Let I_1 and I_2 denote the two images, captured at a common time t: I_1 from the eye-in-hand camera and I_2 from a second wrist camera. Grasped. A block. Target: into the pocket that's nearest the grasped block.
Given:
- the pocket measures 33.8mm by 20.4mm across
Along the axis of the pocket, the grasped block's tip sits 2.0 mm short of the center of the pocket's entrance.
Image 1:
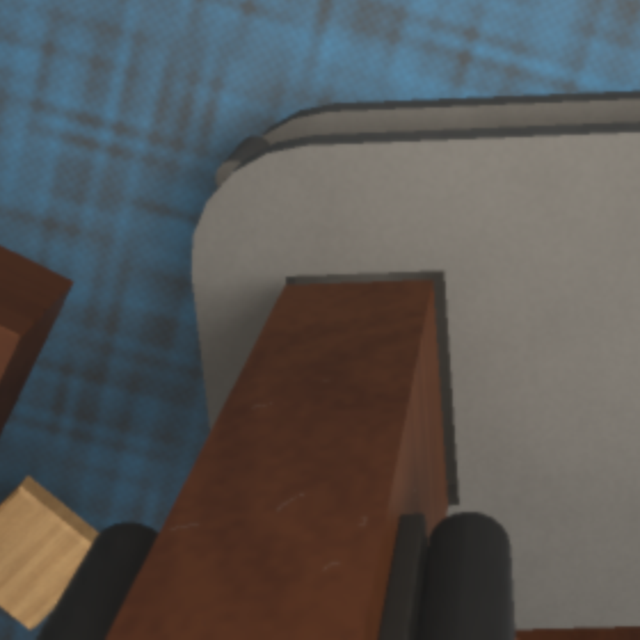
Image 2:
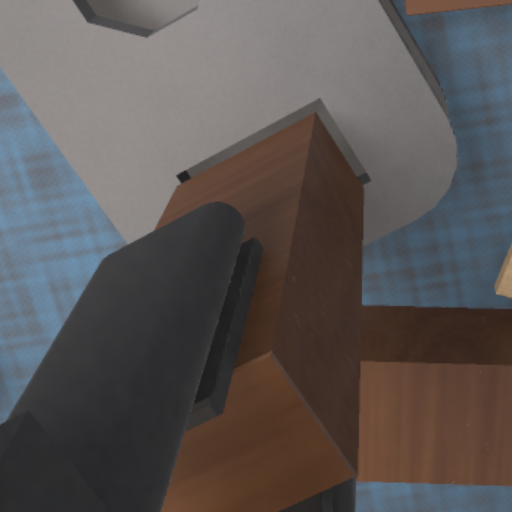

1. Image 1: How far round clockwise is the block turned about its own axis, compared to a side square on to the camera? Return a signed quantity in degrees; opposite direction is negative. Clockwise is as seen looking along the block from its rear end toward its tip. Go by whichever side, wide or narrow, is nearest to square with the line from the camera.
-18

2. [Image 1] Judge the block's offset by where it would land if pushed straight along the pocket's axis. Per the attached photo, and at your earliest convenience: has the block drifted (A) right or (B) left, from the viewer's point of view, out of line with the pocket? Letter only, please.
B

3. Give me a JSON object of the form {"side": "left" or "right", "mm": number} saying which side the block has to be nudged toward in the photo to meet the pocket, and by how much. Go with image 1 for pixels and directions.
{"side": "right", "mm": 0.6}

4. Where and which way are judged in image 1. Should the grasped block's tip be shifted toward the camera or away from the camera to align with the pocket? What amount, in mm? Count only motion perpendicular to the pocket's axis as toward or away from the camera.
Away, 0.5 mm
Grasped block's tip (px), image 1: [368, 396]
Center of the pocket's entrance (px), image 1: [374, 393]
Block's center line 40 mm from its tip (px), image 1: [312, 607]
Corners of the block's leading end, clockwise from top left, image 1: [285, 283], [433, 278], [448, 504], [307, 508]
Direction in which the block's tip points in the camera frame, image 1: [0.02, -0.23, 0.97]
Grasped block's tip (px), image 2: [270, 186]
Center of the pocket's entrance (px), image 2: [273, 178]
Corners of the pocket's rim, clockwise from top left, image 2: [175, 175], [320, 97], [371, 180], [229, 253]
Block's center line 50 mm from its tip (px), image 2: [220, 373]
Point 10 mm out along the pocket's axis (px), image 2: [266, 204]
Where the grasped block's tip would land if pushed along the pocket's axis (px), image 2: [271, 181]
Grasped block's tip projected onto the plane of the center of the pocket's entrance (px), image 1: [370, 389]

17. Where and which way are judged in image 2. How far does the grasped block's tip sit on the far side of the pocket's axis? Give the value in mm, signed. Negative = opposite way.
+0.8

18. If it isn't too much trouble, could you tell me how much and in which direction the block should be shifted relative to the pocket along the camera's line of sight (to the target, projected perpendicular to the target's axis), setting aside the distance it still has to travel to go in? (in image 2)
0.8 mm toward the camera
